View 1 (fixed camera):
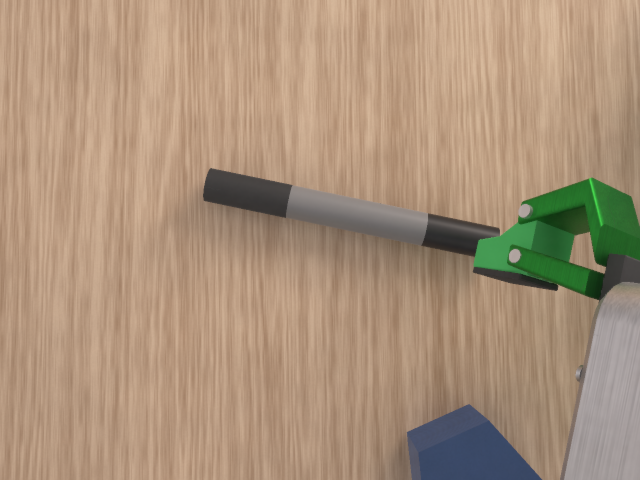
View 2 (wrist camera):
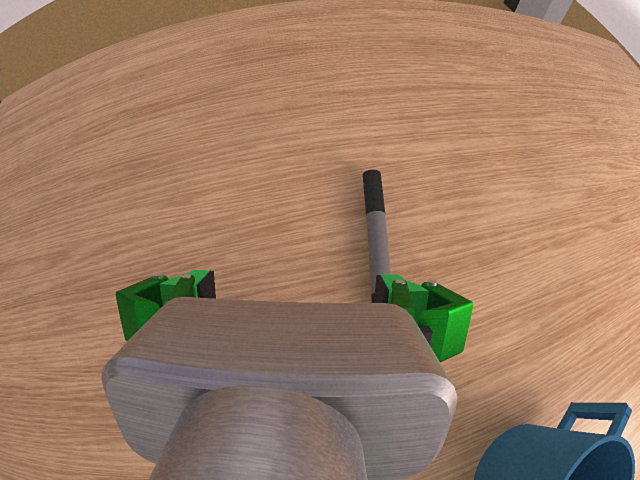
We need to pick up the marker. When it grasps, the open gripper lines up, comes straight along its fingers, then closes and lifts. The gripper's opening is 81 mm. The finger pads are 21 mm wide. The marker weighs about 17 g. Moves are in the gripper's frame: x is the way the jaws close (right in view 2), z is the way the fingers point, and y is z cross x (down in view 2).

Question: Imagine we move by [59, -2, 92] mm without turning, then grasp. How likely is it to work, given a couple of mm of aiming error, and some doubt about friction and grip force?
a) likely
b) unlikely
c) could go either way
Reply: a
